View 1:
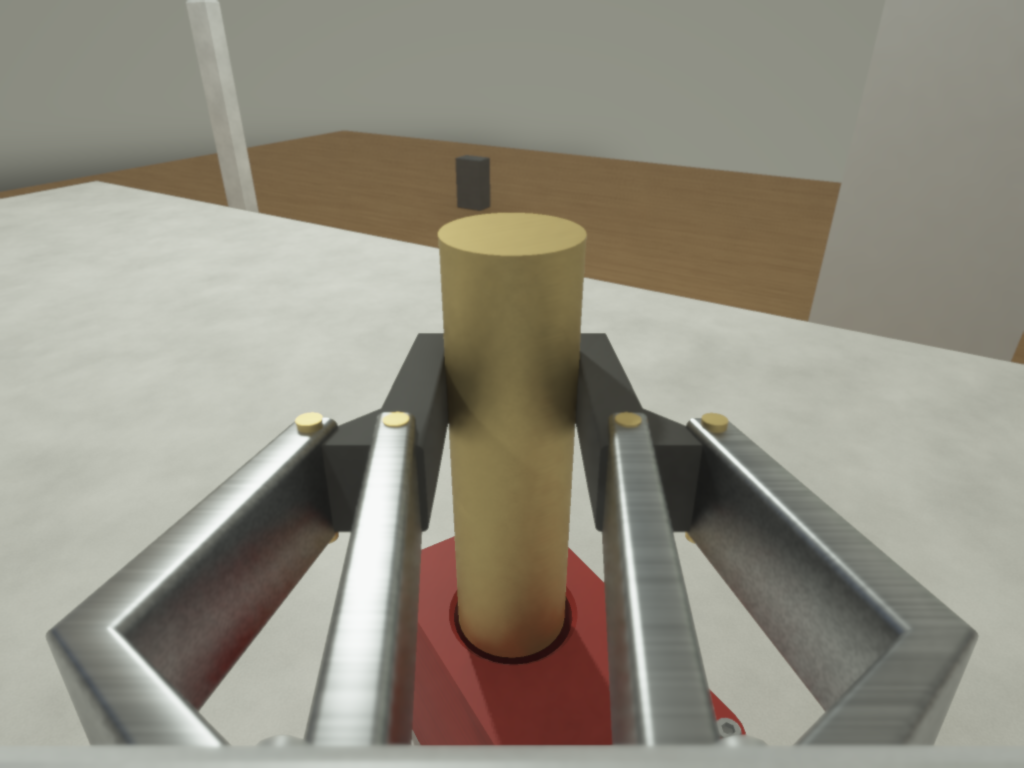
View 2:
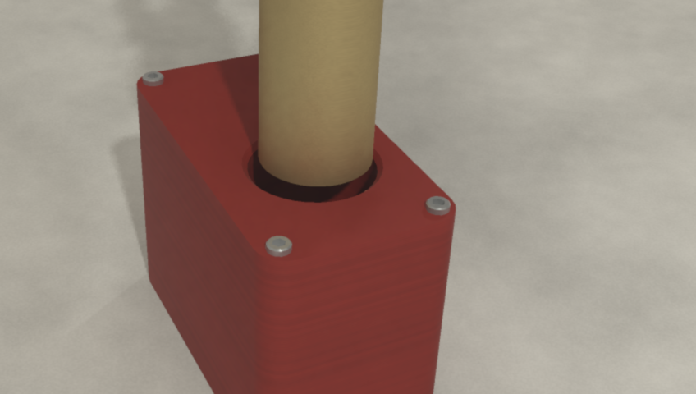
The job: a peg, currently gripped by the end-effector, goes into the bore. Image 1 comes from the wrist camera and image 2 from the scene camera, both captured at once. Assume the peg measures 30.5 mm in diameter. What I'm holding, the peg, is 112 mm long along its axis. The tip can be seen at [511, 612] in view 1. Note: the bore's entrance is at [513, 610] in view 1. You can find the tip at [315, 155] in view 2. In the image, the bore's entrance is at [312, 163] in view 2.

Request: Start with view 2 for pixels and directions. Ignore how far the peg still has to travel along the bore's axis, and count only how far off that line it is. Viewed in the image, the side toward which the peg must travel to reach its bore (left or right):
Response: Left
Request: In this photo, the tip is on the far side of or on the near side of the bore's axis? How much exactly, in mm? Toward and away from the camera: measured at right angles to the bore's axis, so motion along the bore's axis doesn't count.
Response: 2.0 mm to the far side
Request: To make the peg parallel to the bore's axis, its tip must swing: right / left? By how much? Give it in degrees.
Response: 0 degrees
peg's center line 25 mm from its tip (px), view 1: [511, 547]
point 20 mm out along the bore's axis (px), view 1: [513, 559]
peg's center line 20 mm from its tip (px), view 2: [317, 88]
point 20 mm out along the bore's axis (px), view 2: [315, 96]
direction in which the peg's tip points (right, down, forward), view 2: [-0.05, 0.83, 0.55]
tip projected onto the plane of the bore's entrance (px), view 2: [315, 159]
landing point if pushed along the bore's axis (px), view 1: [511, 615]
